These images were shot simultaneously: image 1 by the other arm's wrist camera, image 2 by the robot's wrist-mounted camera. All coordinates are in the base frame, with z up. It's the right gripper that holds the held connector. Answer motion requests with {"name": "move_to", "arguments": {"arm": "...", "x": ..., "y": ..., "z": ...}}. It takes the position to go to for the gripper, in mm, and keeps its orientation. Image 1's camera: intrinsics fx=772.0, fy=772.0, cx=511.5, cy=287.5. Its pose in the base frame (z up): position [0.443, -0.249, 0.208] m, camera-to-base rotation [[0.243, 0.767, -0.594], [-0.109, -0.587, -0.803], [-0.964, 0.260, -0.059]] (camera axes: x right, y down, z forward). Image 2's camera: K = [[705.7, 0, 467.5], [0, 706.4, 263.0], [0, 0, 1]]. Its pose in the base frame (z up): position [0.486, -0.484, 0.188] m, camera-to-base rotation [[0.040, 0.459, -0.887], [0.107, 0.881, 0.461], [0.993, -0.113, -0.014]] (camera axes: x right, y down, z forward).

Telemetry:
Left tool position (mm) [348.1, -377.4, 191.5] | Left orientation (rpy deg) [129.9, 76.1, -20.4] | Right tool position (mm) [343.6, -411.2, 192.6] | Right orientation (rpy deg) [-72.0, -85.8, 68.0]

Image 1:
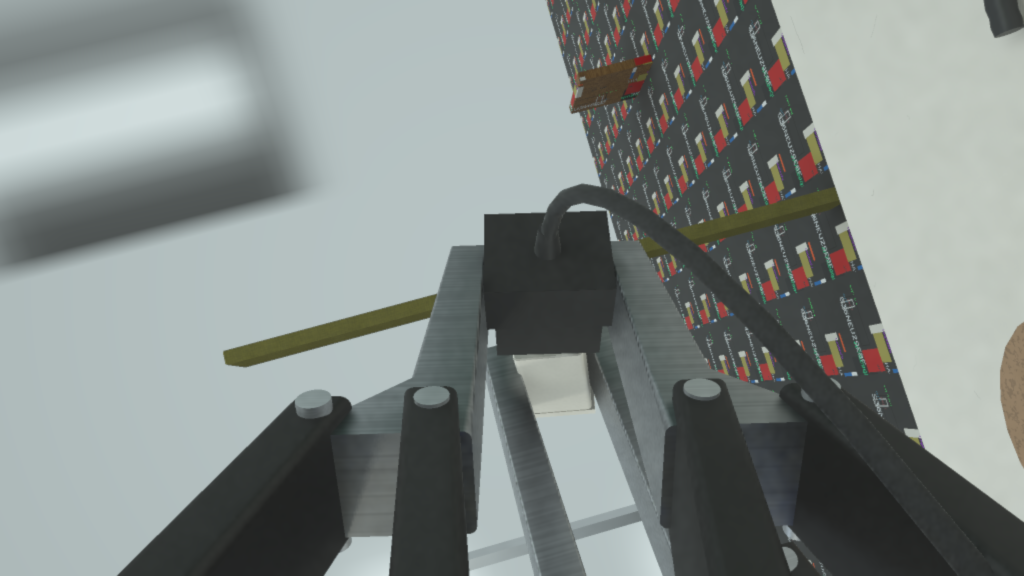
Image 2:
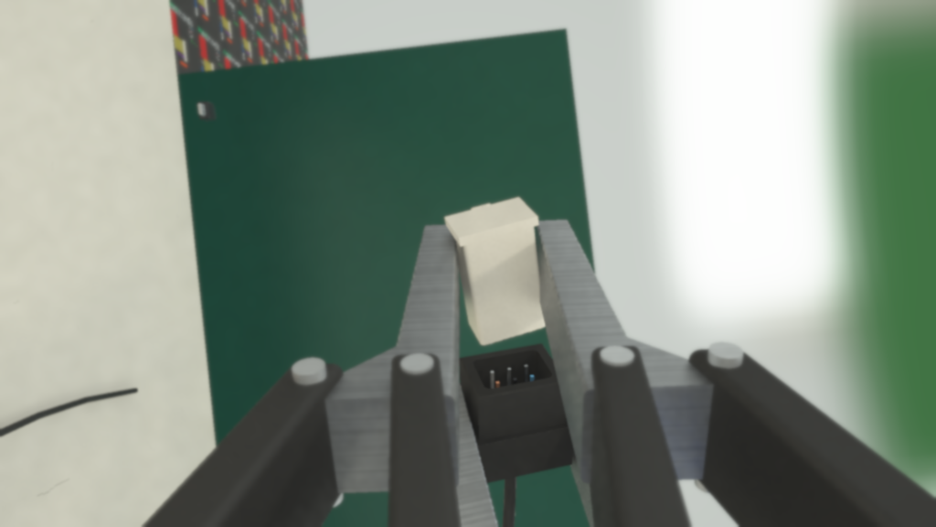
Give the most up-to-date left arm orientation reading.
[129.9, 76.1, -20.4]

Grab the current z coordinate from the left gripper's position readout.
191.5
